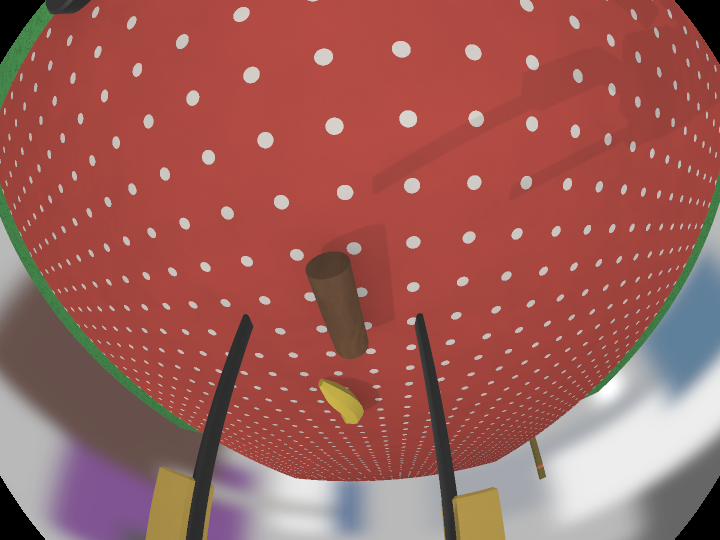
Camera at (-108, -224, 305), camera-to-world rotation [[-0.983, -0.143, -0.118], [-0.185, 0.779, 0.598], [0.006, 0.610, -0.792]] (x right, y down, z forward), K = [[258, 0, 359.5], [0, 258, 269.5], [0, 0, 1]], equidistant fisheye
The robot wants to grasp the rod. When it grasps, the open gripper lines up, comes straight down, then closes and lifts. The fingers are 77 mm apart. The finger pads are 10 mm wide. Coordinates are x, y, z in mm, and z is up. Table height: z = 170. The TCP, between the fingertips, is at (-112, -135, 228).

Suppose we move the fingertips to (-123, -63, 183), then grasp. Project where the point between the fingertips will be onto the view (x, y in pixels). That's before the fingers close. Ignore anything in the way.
(338, 338)

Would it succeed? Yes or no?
Yes

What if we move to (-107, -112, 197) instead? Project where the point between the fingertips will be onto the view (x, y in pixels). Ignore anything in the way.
(321, 306)

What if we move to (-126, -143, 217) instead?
(363, 296)

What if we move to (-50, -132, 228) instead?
(205, 305)

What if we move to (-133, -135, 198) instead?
(372, 284)
